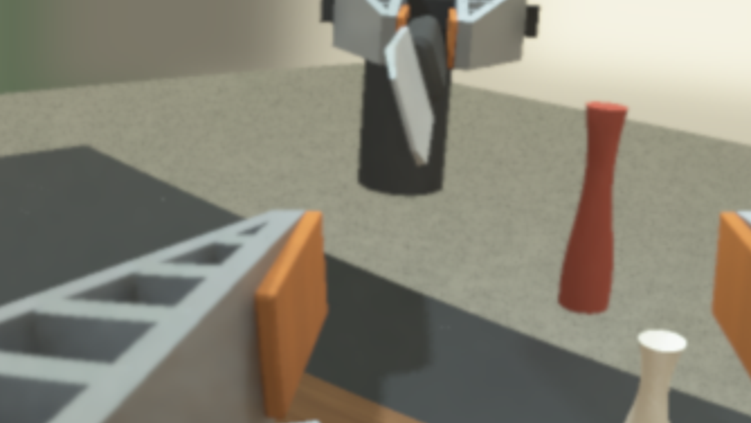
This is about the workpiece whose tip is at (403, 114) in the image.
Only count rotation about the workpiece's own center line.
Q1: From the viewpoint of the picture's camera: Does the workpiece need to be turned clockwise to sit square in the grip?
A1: Yes
